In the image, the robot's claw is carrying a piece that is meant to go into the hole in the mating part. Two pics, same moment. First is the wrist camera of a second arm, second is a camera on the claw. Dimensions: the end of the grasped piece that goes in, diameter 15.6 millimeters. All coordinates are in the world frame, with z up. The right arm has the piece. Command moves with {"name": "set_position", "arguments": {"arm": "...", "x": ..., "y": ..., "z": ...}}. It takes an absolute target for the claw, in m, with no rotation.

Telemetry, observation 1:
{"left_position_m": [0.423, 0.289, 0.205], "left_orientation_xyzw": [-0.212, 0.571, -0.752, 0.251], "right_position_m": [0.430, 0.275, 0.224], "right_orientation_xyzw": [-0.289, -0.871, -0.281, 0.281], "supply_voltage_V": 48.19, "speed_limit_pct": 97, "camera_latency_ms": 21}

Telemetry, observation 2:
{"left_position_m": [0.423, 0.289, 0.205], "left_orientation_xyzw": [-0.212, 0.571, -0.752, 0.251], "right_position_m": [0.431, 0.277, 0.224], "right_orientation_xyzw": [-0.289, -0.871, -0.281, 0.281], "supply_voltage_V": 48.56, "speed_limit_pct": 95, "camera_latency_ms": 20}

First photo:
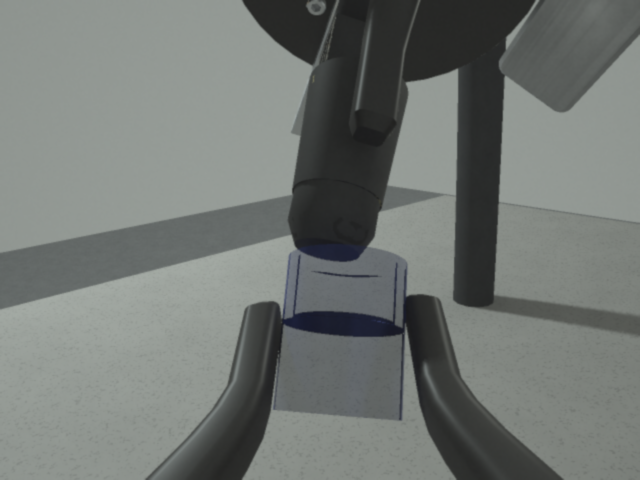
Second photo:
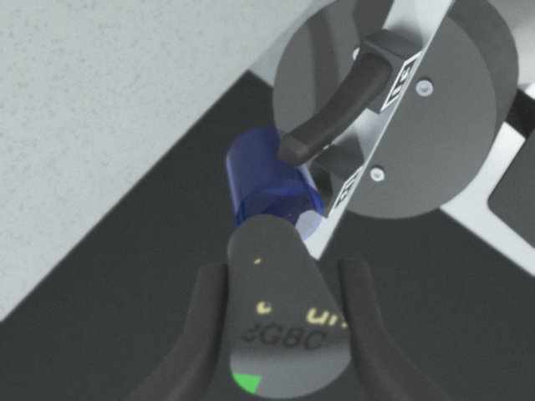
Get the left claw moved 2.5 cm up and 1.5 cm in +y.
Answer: {"name": "set_position", "arguments": {"arm": "left", "x": 0.423, "y": 0.304, "z": 0.230}}
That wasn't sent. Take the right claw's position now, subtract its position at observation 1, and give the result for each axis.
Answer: [0.001, 0.002, 0.000]
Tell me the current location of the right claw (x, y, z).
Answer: [0.431, 0.277, 0.224]
